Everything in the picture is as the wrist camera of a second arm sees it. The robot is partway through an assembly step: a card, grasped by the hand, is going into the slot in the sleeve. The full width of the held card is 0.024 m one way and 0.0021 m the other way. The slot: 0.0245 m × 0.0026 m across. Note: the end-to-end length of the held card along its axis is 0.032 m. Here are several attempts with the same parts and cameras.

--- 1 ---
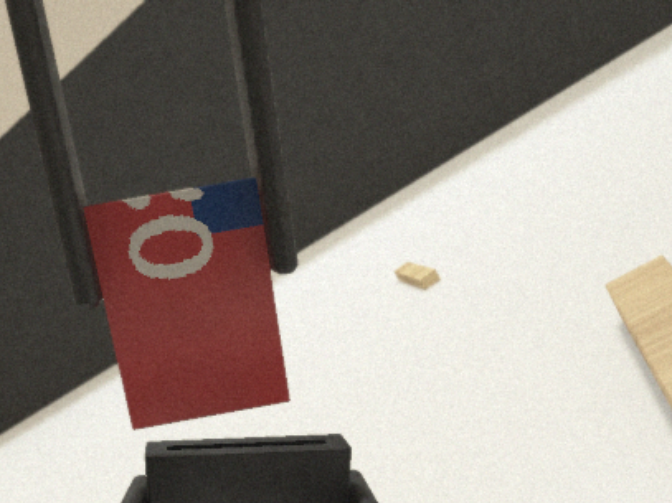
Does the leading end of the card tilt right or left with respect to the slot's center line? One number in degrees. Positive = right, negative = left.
+8.4

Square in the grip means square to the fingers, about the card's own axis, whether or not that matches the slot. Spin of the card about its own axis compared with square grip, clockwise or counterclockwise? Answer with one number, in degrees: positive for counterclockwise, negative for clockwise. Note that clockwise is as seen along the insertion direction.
0.0

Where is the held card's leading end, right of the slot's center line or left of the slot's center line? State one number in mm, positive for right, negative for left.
-5.2
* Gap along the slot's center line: 5.0 mm

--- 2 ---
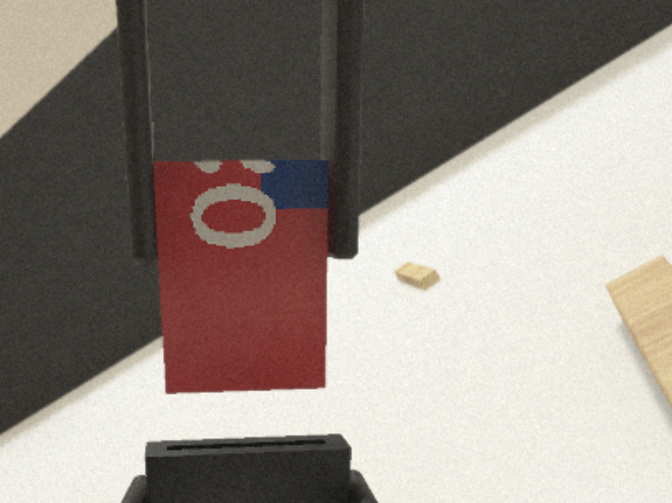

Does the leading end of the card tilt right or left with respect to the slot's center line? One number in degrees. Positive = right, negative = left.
0.0

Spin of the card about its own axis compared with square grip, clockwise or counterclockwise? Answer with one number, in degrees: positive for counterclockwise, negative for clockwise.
0.0

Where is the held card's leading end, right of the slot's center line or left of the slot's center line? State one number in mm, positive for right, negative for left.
0.0
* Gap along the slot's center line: 8.5 mm

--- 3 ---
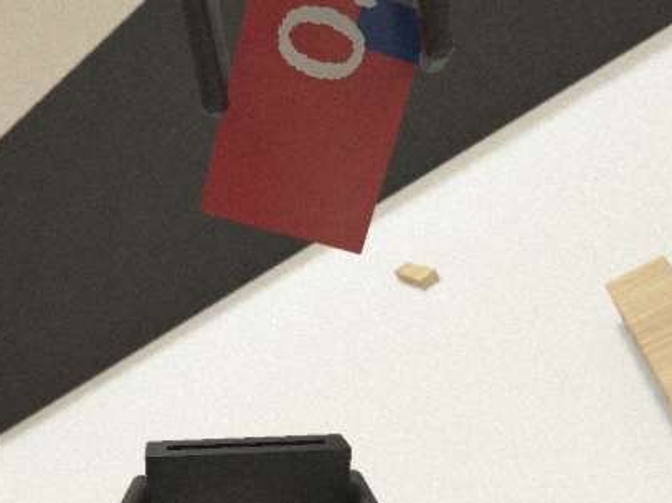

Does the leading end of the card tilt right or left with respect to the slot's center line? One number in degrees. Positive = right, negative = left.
-15.7

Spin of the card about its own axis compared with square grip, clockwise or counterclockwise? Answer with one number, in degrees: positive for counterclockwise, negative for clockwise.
+11.9

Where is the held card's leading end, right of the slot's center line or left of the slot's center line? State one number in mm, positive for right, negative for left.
+5.5
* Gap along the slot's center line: 30.9 mm

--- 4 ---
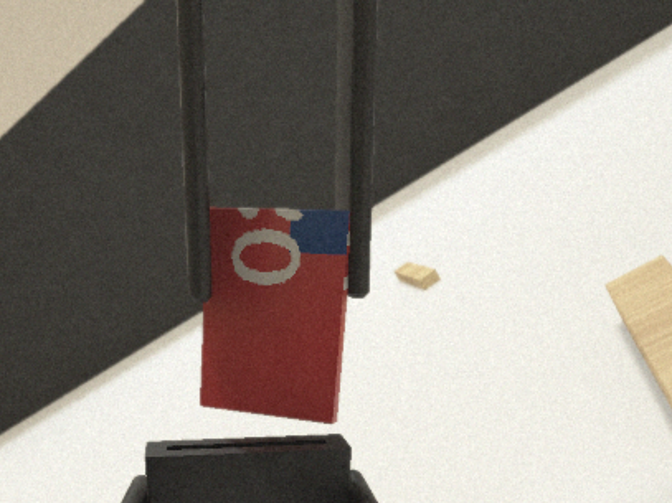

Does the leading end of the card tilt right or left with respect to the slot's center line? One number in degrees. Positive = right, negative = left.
-4.1

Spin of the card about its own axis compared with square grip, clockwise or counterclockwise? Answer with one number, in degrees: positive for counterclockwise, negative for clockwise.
-31.3

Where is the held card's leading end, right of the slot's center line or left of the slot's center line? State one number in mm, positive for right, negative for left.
+3.1
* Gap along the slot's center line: 2.4 mm

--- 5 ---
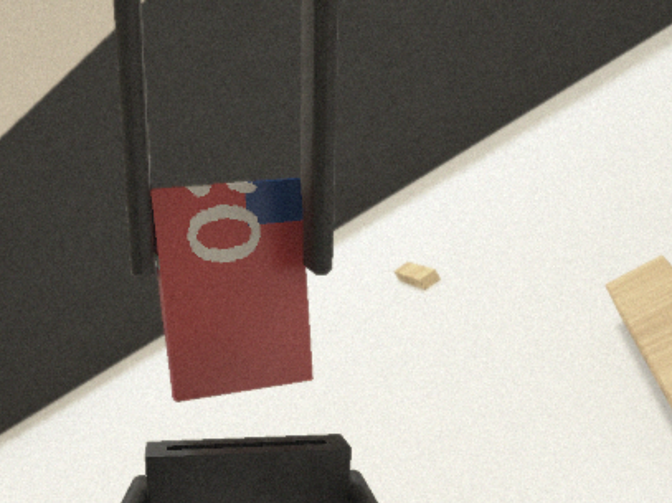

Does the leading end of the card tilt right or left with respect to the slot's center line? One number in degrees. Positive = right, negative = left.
+4.0

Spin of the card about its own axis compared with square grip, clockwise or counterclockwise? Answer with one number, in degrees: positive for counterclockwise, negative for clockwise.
+15.6

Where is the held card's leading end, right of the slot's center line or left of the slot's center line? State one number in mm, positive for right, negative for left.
-0.2
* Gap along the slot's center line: 6.1 mm

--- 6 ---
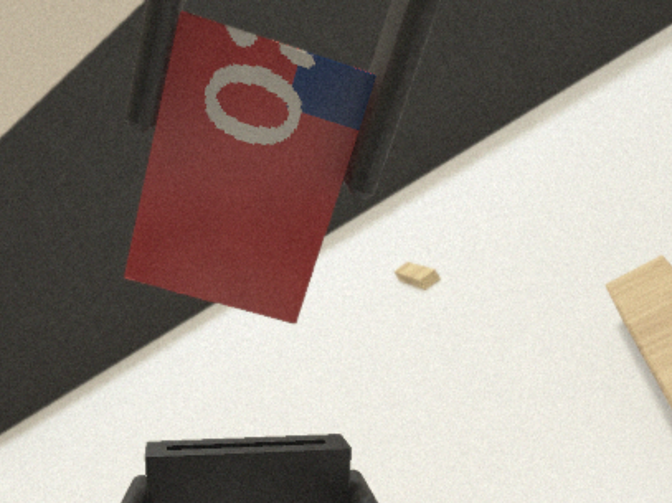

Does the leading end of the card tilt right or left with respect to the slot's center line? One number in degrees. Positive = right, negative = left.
-16.7

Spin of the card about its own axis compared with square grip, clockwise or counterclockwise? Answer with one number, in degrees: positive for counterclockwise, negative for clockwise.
0.0

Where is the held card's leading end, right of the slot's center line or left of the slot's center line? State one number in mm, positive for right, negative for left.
-4.6
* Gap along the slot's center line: 22.6 mm

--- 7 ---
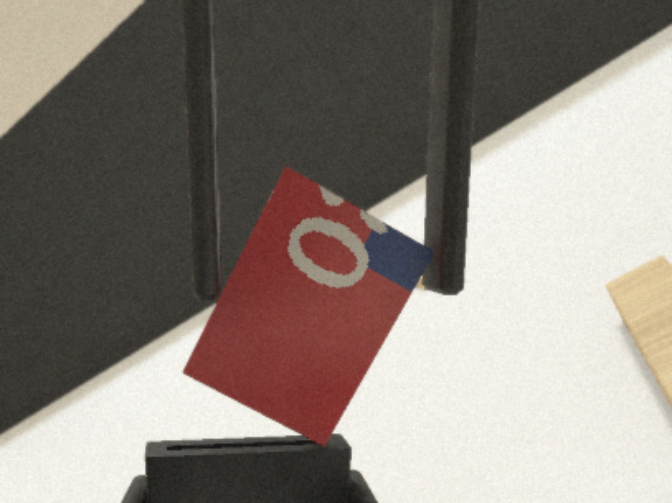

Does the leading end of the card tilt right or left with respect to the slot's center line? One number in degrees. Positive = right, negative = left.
-28.8

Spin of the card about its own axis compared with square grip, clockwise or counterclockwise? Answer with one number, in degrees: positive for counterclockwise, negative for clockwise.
+0.5

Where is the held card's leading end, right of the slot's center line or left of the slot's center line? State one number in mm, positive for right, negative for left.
+1.2
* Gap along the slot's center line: 5.9 mm

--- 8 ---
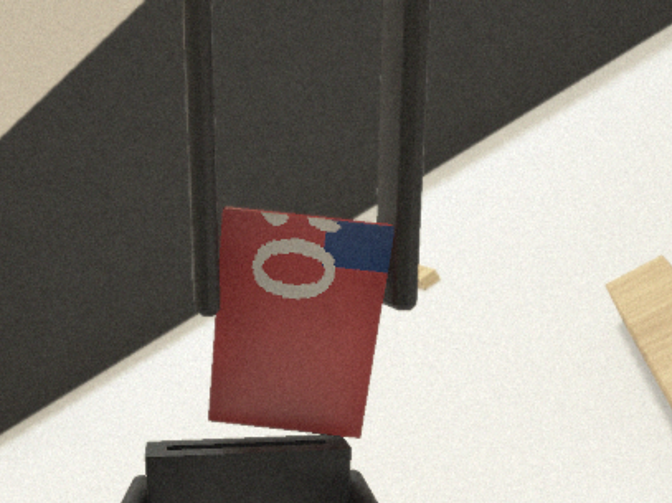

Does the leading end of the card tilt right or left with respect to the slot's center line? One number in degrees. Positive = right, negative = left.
-6.3

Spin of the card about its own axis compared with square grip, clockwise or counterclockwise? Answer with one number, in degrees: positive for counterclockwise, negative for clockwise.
-9.8

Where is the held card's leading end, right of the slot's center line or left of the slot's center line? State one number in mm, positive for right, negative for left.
+5.8
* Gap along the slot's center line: 1.6 mm
